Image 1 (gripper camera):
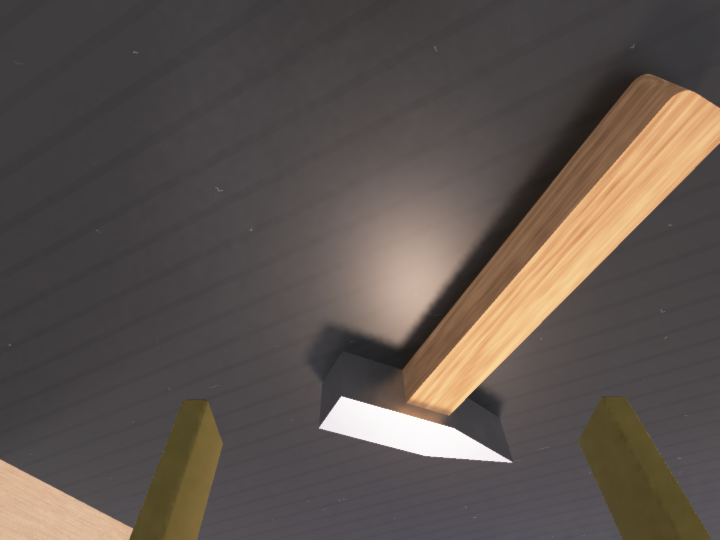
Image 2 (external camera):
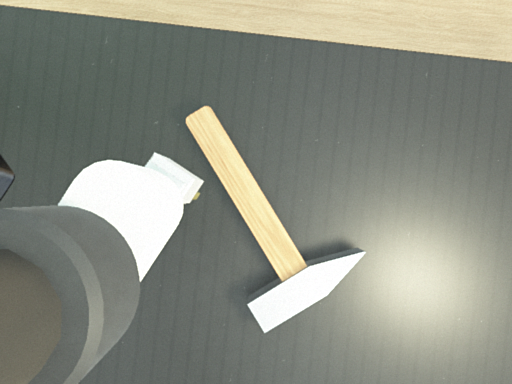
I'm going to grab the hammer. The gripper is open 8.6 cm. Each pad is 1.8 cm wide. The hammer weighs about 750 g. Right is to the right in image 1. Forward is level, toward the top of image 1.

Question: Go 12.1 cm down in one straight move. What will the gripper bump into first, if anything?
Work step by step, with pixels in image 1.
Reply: Path of the gripper's tip: (402, 420) to (379, 188)
Height above the table: 10.7 cm to -1.4 cm
After 10.7 cm, a finger hits the table at (484, 184).
Answer: The table
